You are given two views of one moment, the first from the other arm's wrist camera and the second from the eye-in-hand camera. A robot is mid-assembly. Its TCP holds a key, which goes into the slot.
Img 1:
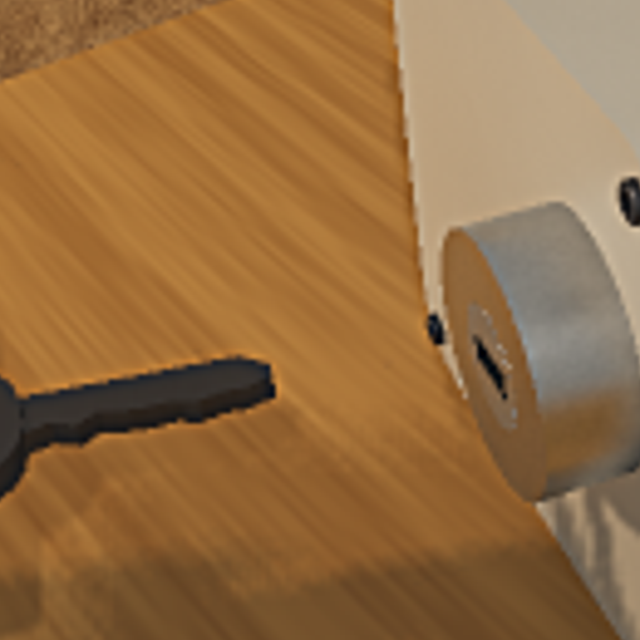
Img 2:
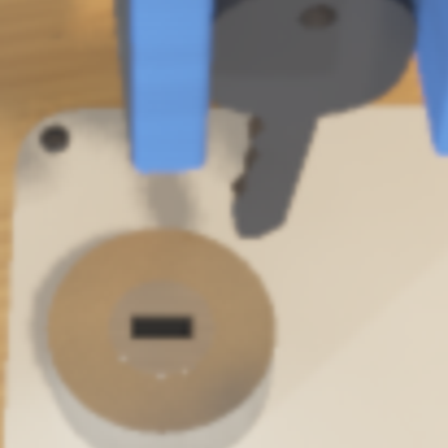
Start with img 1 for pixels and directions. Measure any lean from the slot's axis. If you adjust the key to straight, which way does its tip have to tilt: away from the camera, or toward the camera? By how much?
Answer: Away from the camera, 5 degrees
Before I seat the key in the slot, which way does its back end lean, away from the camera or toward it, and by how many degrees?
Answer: Away from the camera, by 5 degrees.
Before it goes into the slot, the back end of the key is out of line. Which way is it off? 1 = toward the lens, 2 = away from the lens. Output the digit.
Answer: 2
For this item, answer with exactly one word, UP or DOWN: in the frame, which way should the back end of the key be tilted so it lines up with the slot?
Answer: DOWN
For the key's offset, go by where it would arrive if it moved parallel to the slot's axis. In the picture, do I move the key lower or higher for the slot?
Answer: Move it lower in the picture.
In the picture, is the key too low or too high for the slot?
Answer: It's too high in the picture.
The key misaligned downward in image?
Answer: No
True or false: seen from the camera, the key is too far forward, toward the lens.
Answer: False
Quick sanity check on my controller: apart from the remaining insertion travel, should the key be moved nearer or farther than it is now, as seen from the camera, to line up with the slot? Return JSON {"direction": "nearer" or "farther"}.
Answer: {"direction": "nearer"}
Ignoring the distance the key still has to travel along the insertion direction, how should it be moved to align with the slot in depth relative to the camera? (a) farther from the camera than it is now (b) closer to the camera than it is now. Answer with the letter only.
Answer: b
